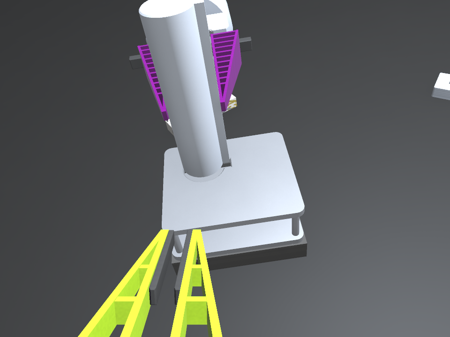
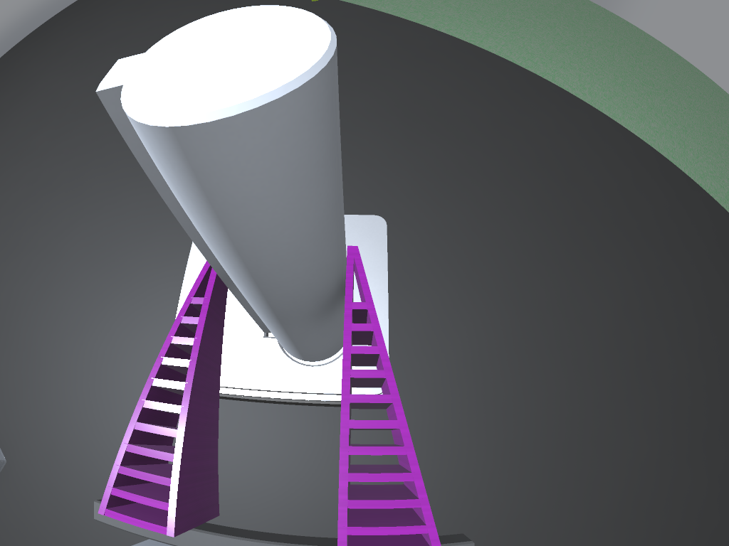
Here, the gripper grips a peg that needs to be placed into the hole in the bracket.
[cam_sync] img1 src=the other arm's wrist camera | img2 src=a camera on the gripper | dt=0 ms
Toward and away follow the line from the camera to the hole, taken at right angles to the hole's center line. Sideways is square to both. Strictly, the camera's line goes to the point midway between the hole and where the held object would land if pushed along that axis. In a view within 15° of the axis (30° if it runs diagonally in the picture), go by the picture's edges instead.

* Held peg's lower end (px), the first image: (203, 163)
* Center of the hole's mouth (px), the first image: (203, 166)
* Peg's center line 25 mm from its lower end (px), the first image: (197, 137)
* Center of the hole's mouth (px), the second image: (314, 328)
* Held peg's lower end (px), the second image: (313, 325)
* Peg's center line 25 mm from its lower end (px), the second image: (304, 303)
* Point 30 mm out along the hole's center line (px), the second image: (304, 300)
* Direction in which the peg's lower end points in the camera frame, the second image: [-0.02, 0.43, 0.90]
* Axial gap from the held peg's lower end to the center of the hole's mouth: 3.0 mm
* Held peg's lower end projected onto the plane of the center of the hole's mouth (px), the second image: (314, 327)
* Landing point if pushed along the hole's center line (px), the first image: (203, 166)

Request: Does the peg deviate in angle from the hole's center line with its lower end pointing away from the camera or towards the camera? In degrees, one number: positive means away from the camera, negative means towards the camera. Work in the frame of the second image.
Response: +0.1
